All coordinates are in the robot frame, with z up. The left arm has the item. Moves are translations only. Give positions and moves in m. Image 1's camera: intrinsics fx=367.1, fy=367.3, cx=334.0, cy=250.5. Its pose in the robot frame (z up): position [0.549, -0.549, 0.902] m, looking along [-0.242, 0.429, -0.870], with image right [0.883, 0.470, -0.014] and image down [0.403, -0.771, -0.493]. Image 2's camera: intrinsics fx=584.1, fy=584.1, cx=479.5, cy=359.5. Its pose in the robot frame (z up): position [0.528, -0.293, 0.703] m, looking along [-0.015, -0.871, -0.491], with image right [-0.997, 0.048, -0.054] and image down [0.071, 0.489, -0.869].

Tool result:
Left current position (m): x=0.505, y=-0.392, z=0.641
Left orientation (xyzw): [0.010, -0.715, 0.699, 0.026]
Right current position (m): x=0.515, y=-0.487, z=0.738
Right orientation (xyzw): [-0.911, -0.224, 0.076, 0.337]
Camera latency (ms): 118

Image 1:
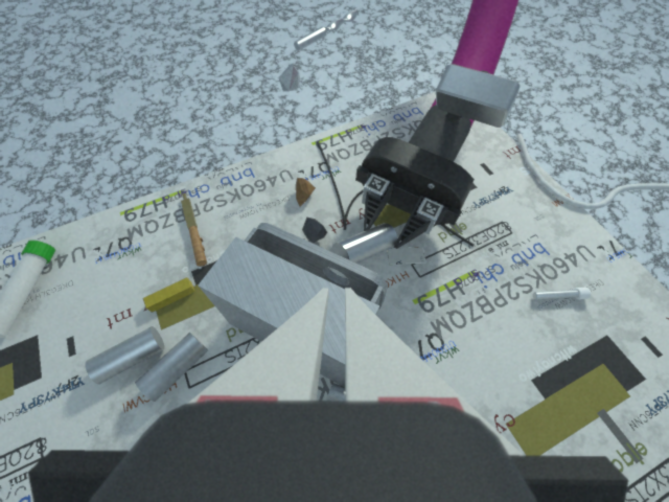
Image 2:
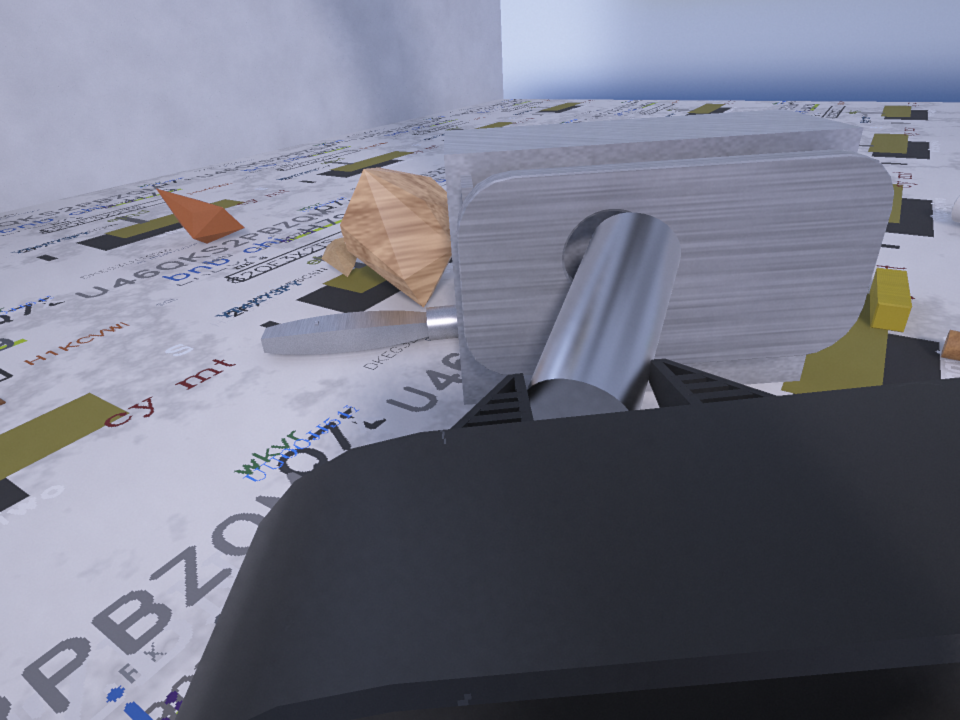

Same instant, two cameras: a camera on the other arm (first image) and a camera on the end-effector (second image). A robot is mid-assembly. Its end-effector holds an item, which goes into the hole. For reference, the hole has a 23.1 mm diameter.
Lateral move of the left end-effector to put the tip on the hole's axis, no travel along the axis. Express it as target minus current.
x=0.004, y=0.000, z=-0.004
